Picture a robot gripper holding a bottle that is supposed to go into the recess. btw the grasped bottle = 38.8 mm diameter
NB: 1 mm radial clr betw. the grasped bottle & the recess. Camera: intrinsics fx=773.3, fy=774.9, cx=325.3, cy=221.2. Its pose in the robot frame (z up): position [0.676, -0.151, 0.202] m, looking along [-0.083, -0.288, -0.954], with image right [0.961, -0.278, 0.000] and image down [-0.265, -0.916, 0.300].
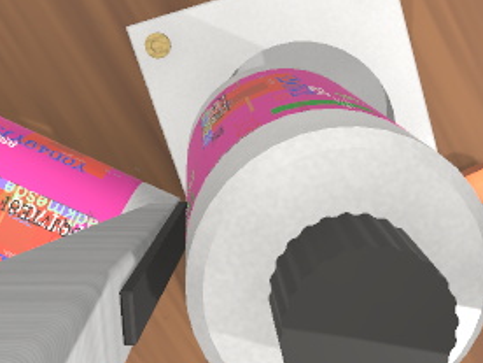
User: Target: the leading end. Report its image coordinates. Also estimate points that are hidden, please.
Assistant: (278, 154)
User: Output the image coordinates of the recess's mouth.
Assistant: (304, 135)
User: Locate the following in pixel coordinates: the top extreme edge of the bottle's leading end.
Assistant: (277, 72)
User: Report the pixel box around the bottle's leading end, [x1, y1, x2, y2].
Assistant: [197, 73, 357, 231]
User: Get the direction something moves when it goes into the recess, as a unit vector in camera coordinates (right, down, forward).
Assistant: [0.00, -0.30, 0.95]
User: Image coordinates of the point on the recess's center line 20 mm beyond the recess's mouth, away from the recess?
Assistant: (301, 155)
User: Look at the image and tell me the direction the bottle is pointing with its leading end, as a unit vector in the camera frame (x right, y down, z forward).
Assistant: [-0.17, -0.29, 0.94]
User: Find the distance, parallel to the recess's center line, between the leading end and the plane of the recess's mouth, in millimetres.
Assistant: Hard to tell from nearly end-on: about 0 to 15 mm. A side view would help.
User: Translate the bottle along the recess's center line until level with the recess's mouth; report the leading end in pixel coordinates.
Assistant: (280, 149)
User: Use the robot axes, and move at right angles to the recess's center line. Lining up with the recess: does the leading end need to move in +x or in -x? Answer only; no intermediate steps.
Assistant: +x
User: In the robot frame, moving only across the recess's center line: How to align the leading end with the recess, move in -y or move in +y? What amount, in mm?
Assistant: +y, 1 mm
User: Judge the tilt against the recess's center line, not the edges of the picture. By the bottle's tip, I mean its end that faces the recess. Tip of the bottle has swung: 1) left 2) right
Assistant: 1
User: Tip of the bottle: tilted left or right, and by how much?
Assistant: Left by 10°
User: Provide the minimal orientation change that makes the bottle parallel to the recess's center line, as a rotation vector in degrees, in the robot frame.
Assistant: [-2, -9, 0]
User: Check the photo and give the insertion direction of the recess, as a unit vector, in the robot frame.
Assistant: [0.00, 0.00, -1.00]
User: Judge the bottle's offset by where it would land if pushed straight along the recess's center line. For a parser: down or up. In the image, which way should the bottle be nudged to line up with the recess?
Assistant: up
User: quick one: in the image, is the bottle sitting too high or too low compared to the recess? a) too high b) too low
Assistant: b
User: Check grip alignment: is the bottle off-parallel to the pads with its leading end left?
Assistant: Yes
